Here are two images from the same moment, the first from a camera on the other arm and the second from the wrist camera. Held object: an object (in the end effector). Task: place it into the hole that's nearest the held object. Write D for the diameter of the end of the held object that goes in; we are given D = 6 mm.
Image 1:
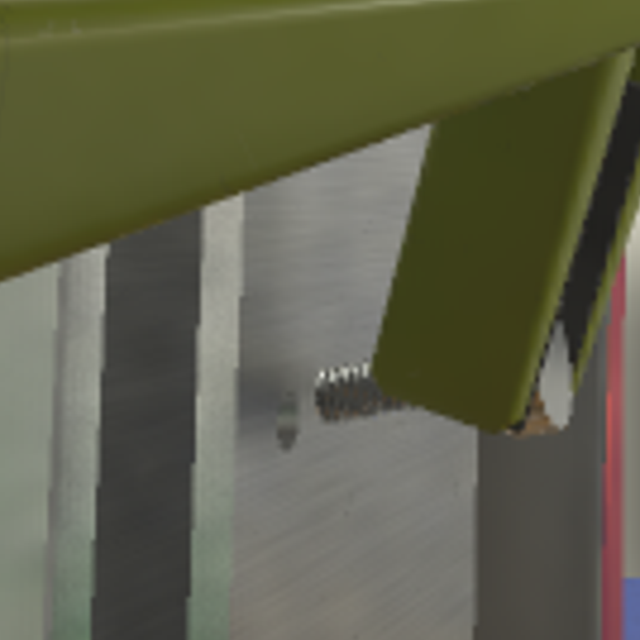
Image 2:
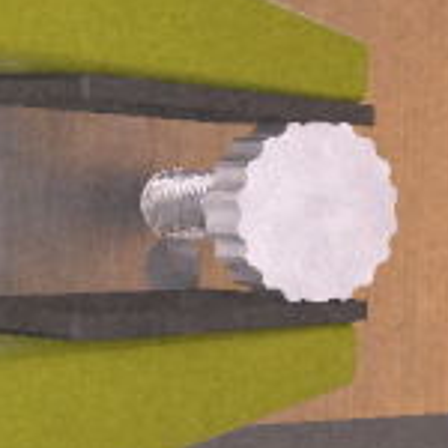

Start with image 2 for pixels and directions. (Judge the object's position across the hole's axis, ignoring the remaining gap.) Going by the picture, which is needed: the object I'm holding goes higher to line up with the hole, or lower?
lower
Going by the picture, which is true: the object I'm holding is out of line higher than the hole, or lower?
higher
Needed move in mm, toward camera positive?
-2.0 mm
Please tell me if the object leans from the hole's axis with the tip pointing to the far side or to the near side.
Far side
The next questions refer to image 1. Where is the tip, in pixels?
(324, 396)
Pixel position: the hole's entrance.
(288, 421)
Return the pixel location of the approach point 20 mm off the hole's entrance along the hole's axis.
(473, 427)
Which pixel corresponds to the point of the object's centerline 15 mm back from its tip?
(456, 375)
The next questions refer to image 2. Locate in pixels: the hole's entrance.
(173, 269)
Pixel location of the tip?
(170, 202)
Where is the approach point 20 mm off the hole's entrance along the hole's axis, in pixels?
(321, 279)
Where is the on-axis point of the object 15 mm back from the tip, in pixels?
(252, 207)
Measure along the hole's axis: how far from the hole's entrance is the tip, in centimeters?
0.17 cm
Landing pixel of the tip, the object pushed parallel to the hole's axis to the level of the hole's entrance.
(158, 202)
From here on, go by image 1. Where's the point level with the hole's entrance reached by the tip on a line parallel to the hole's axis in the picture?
(309, 396)
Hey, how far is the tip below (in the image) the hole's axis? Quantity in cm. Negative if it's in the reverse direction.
-0.26
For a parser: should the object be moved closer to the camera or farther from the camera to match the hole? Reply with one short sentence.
It should be moved closer to the camera.
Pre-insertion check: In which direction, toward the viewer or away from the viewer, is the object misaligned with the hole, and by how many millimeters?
Away from the viewer, 5.6 mm
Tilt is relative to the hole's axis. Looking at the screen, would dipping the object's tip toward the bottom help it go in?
No
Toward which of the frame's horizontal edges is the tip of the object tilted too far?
Toward the bottom edge
